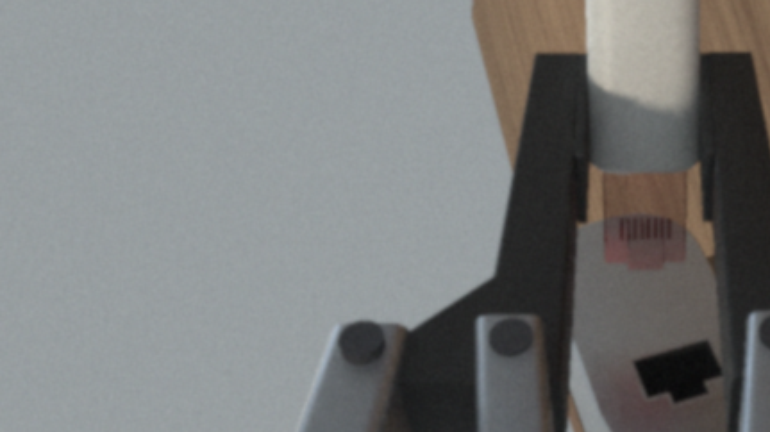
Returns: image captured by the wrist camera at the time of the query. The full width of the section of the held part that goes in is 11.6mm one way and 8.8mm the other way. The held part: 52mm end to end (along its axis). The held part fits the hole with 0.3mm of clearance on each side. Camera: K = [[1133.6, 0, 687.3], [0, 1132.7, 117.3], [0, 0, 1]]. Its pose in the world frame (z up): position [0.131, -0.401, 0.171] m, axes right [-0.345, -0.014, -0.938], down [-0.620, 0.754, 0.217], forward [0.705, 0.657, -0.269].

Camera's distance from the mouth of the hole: 17.4 cm
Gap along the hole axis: 16.9 mm
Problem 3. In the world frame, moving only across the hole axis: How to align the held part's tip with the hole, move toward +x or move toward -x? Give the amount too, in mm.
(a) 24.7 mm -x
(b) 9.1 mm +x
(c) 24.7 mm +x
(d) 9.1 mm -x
d
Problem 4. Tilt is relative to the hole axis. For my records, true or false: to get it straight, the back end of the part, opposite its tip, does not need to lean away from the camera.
True
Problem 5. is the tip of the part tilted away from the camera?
no
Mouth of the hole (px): [678, 368]
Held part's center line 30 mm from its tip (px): [643, 55]
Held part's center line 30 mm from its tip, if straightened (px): [642, 94]
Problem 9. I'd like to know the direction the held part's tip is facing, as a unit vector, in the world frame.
[-0.33, 0.94, 0.11]
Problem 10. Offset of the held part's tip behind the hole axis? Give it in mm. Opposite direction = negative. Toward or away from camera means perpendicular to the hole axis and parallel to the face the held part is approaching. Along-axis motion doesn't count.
7.9
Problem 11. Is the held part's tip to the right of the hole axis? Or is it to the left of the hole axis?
Left
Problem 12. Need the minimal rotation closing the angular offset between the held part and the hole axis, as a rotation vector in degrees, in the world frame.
[-7, 0, -19]
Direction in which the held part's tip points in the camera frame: [-0.01, 0.93, 0.35]
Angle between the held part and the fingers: 111°
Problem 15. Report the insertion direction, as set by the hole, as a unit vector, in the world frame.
[0.00, 1.00, 0.00]
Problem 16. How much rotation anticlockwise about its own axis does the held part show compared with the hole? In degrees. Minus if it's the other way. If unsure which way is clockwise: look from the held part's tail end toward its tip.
-18
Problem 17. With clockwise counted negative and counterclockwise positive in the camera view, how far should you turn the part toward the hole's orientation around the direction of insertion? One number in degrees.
+18°
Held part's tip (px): [645, 252]
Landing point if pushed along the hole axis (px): [646, 326]
